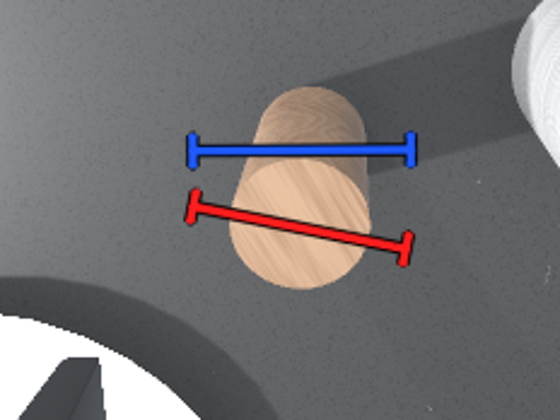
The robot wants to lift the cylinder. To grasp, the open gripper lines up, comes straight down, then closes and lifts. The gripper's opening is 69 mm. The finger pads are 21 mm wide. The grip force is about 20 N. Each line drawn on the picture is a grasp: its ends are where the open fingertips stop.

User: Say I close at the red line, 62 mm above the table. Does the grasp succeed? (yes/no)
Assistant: yes
